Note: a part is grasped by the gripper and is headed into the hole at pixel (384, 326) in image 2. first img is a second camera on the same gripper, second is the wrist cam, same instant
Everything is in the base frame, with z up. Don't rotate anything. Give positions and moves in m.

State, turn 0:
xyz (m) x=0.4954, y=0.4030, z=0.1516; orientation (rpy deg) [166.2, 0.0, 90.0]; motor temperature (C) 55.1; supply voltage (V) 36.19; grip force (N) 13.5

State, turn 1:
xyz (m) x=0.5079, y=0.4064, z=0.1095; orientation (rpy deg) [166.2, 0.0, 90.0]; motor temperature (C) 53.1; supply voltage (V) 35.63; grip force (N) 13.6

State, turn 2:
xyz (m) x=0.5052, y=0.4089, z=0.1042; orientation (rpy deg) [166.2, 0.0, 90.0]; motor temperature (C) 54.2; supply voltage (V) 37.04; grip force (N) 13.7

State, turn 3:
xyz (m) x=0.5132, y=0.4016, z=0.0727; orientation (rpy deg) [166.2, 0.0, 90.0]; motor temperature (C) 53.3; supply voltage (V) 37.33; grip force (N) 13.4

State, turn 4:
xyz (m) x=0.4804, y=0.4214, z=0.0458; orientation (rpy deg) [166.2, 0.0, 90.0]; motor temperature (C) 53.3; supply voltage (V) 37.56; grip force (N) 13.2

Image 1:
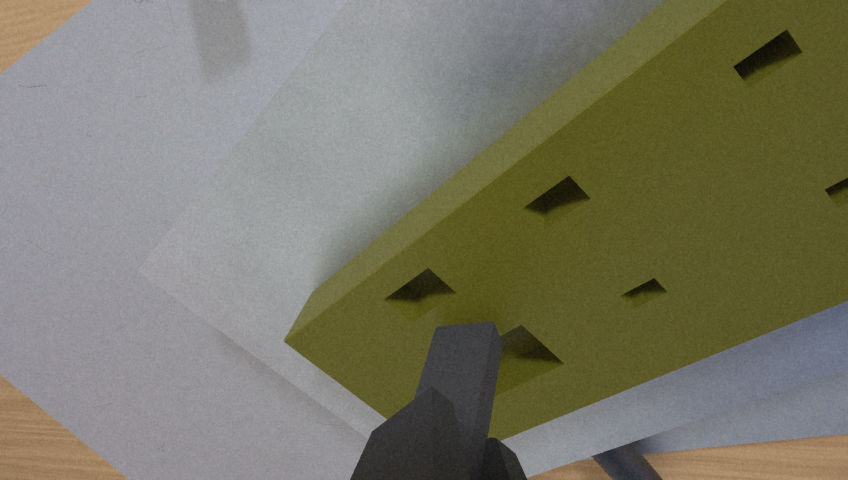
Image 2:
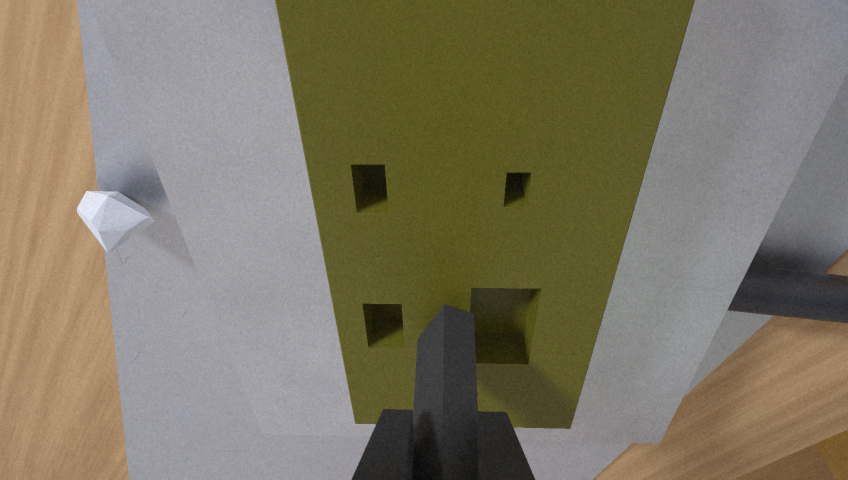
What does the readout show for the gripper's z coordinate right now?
0.0458

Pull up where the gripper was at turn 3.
x=0.5132, y=0.4016, z=0.0727

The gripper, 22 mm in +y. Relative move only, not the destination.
x=0.0000, y=0.0220, z=0.0000

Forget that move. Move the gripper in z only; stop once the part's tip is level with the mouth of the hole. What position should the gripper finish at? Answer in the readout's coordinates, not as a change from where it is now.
x=0.4804, y=0.4214, z=0.0444
